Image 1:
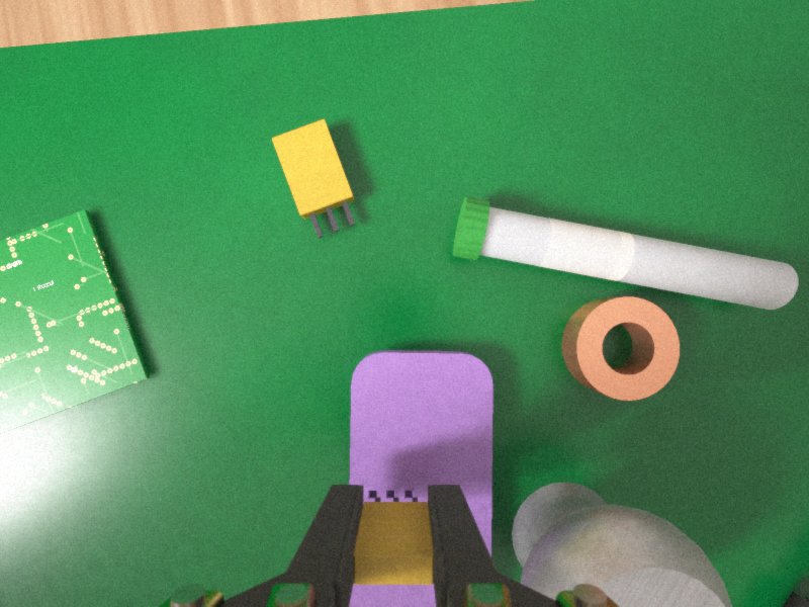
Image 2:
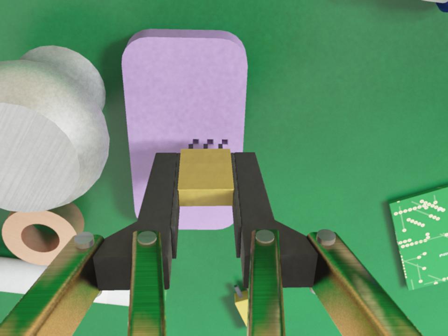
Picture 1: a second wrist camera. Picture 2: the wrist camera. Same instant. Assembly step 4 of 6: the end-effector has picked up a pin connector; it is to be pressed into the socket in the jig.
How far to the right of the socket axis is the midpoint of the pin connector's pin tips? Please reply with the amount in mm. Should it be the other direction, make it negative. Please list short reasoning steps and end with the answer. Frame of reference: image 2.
Tip at (205, 145), socket at (210, 142)
Gap along the axis ≈ 3.0 mm
Pushed straight in, it lands at (205, 141)
Its miss has a component of 4.4 px to the left
Scale that way ≈ 2.85 px/mm
Offset = 4.4 / 2.85 = 1.5 mm
Answer: -1.5
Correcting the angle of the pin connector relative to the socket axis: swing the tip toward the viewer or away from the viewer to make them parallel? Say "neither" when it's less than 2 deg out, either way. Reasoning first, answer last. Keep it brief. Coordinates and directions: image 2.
Tip at (205, 145)
30 mm back along its center line: (205, 195)
If it were straight, that would be at (204, 197)
The difference has a component of 1.6 px toward the viewer
At about 2.75 px/mm, that's 1.6 / 2.75 = 0.6 mm
Its tail end leans asin(0.6 / 30) = 1° that way, so its tip points away from the viewer
Answer: neither
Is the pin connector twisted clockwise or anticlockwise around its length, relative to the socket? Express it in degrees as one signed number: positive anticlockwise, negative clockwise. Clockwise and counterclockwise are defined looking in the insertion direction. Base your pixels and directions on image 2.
+1
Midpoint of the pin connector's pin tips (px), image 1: (396, 500)
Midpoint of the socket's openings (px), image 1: (391, 494)
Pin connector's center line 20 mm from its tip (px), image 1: (394, 539)
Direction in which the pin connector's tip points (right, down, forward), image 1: [0.00, 0.00, 1.00]
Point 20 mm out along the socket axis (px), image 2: (210, 173)
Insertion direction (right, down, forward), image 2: [-0.03, -0.54, 0.84]
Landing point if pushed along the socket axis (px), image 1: (396, 495)
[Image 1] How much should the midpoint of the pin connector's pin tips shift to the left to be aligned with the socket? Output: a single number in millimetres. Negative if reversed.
+1.5
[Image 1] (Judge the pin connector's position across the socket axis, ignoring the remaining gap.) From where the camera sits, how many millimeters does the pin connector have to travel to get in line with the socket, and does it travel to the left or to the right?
1.5 mm, to the left
